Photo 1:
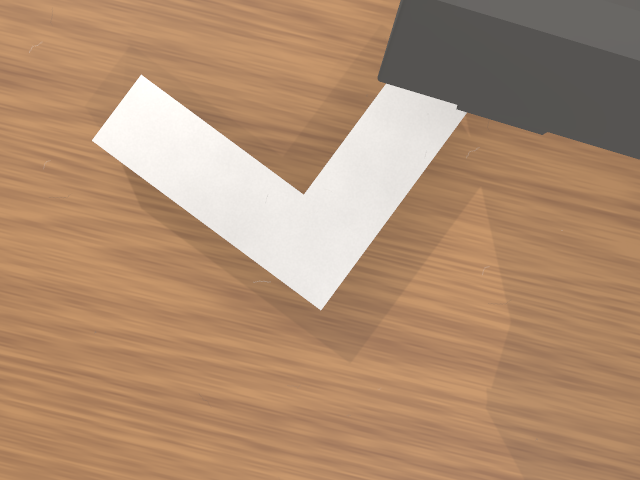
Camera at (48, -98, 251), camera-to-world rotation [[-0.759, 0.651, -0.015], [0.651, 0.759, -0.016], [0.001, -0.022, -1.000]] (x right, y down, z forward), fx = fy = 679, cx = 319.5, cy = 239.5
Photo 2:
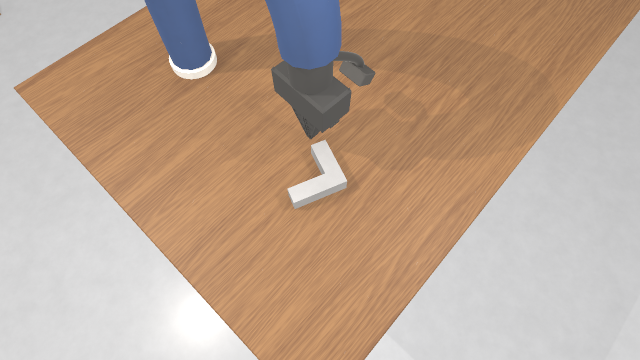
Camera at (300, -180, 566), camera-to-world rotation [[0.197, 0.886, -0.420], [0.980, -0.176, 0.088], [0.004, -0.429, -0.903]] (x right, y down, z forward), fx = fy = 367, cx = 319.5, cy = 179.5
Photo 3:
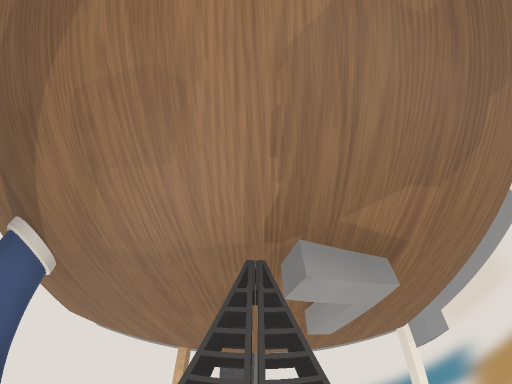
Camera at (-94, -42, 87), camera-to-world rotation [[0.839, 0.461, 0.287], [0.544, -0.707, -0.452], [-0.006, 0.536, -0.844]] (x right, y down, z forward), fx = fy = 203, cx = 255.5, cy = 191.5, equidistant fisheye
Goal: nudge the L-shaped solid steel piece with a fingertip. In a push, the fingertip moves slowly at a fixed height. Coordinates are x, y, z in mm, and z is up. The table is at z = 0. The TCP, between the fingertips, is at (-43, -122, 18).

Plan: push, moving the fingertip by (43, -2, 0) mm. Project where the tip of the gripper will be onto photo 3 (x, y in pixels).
(308, 288)

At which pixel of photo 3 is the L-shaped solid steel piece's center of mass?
(341, 293)

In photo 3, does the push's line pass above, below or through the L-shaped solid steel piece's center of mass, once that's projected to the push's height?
Through it

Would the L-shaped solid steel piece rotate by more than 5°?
No

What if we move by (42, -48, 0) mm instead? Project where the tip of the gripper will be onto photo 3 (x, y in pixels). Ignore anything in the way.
(267, 313)
